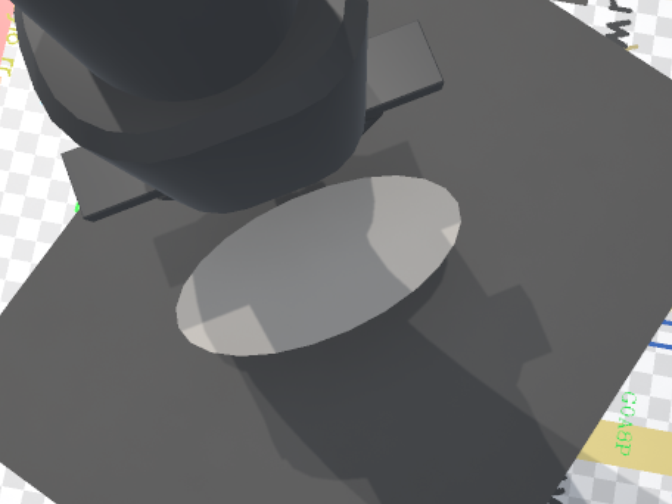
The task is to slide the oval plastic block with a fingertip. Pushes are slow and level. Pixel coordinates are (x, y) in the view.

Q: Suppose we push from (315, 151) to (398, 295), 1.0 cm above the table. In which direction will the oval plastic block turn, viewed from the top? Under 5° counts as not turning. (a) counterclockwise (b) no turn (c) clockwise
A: c
